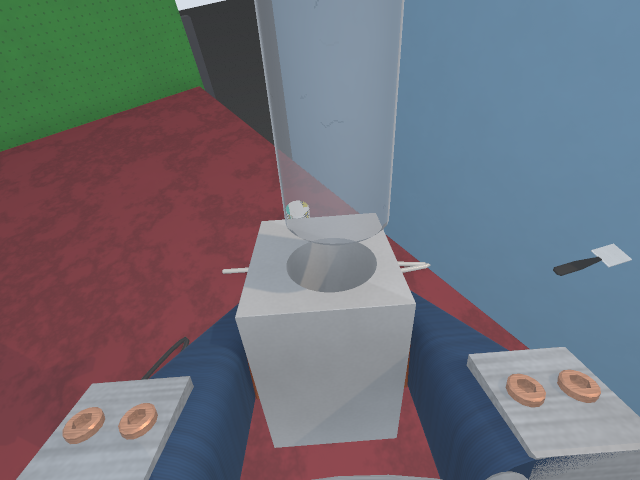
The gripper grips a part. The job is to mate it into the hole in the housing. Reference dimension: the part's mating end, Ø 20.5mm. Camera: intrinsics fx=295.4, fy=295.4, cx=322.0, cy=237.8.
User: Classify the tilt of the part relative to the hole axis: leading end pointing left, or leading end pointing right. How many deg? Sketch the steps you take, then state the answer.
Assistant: Leading end at (336, 220)
30 mm back along its center line: (330, 40)
If it were straight, that would be at (329, 40)
The difference has a component of 0.6 px right
At about 6.8 px/mm, that's 0.6 / 6.8 = 0.1 mm
Its tail end leans asin(0.1 / 30) = 0° that way
Final answer: 0 degrees
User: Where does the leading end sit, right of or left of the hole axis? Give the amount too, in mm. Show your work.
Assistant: Leading end at (336, 220), hole at (331, 261)
Gap along the axis ≈ 12.9 mm
Pushed straight in, it lands at (338, 270)
Its miss has a component of 7.1 px right
Scale that way ≈ 4.37 px/mm
Offset = 7.1 / 4.37 = 1.6 mm
Final answer: Right, 1.6 mm
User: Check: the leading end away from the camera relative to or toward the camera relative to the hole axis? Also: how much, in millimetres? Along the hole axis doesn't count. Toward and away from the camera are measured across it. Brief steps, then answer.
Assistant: Leading end at (336, 220), hole at (331, 261)
Gap along the axis ≈ 12.9 mm
Pushed straight in, it lands at (338, 270)
Its miss has a component of 9.5 px toward the camera
Scale that way ≈ 2.65 px/mm
Offset = 9.5 / 2.65 = 3.6 mm
Final answer: Toward, 3.6 mm
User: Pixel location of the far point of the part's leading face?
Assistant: (335, 200)
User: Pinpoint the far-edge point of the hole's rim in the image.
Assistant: (330, 238)
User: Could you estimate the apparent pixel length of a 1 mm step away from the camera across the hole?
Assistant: 2.5
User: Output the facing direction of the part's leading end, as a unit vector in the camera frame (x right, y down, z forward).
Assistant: [0.06, 0.85, 0.53]
